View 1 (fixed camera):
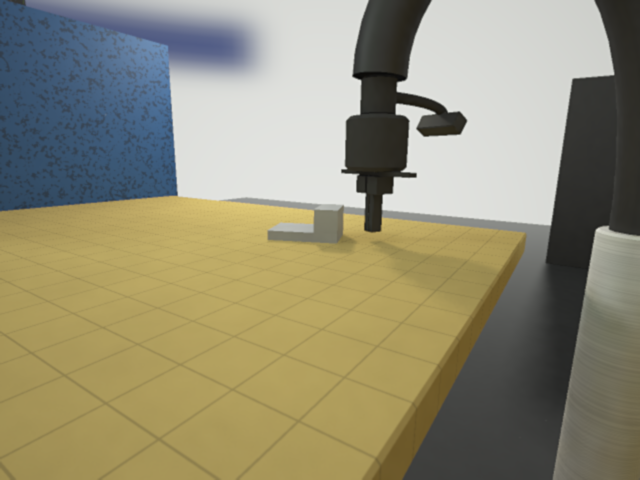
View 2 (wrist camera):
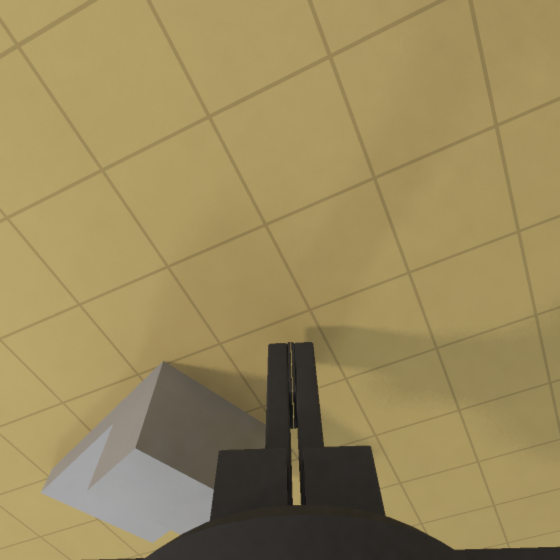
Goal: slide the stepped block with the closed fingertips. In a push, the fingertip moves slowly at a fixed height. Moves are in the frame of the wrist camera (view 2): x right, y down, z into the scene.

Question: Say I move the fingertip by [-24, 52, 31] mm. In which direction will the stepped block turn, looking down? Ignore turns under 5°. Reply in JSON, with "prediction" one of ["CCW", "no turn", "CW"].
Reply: {"prediction": "CW"}

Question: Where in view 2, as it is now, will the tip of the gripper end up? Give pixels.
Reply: [233, 469]

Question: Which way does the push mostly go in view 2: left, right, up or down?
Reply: down

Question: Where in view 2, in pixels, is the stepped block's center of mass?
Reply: [170, 465]

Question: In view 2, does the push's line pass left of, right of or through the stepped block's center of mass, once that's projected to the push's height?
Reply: Right of it
